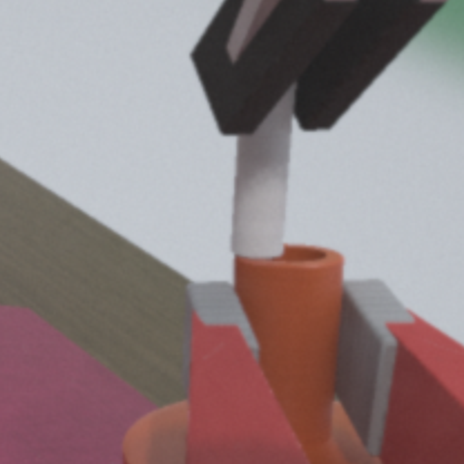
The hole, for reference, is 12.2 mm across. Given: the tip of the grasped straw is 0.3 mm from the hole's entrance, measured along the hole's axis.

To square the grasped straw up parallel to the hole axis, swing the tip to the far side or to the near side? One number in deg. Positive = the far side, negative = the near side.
-1.7
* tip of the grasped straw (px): (256, 251)
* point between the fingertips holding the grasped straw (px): (260, 93)
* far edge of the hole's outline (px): (288, 246)
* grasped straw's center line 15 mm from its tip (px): (262, 159)
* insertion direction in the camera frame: [0.01, 0.96, 0.29]
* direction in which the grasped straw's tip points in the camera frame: [0.00, 0.95, 0.32]
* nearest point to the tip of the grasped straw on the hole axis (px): (288, 251)
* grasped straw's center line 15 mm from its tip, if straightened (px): (260, 158)
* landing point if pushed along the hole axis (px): (256, 253)
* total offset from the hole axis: 5.2 mm
